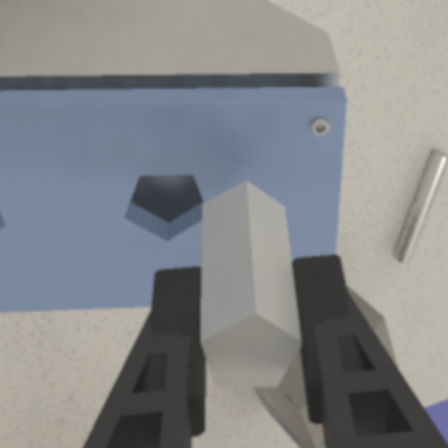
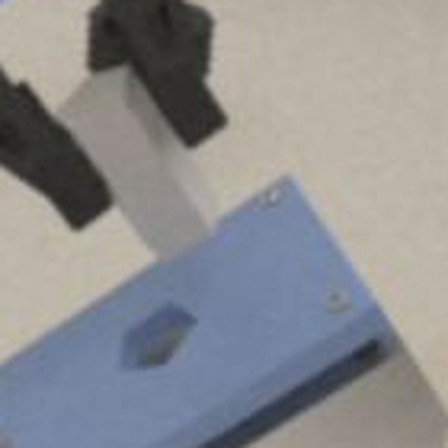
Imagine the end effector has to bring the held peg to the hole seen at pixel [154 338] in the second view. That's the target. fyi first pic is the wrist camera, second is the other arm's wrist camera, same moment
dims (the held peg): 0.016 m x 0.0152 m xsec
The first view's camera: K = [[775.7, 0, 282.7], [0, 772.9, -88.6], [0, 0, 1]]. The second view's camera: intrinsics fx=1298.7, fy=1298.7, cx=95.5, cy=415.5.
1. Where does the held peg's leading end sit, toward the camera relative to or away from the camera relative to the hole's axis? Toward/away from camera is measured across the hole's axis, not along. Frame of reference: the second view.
away
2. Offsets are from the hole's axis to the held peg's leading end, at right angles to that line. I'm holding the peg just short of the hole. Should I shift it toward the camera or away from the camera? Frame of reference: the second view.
I should shift it toward the camera.
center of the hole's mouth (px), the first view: (166, 205)
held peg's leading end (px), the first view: (242, 216)
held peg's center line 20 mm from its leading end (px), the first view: (247, 298)
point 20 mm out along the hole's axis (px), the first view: (160, 277)
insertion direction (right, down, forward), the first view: [-0.08, -0.32, 0.95]
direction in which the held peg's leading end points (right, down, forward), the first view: [-0.09, -0.33, 0.94]
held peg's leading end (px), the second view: (183, 229)
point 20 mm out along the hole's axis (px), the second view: (95, 262)
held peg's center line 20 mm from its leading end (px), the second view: (126, 146)
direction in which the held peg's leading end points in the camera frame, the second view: [0.53, 0.63, 0.56]
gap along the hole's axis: 11.9 mm
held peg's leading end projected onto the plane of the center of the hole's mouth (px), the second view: (216, 275)
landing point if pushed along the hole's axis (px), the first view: (240, 177)
